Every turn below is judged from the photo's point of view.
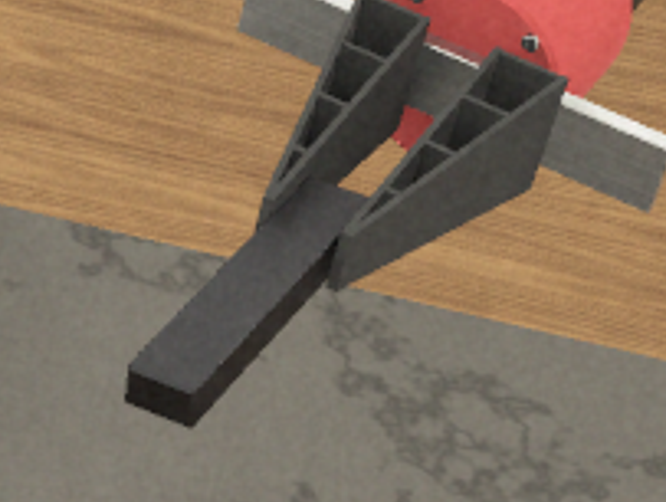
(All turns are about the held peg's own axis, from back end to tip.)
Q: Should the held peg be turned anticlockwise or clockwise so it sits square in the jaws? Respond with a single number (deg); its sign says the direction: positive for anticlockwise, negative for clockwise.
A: -6.0
